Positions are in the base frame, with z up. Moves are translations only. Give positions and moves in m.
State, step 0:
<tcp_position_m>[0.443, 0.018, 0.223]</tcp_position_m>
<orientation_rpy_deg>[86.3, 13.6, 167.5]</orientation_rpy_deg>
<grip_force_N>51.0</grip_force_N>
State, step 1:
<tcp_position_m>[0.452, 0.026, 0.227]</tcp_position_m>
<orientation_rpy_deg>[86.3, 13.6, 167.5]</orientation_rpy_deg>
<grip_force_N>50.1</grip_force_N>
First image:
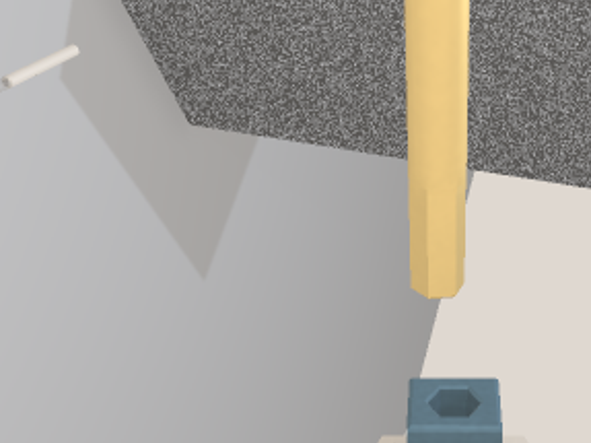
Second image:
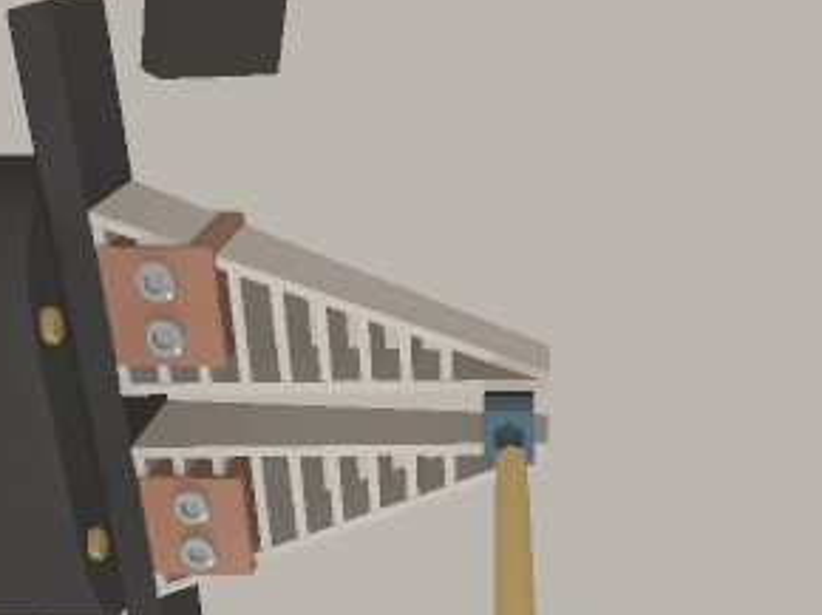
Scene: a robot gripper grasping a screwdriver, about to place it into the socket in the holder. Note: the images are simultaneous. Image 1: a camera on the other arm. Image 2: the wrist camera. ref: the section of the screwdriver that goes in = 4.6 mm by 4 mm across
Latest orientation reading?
[86.3, 13.6, 167.5]

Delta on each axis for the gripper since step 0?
[0.009, 0.008, 0.004]
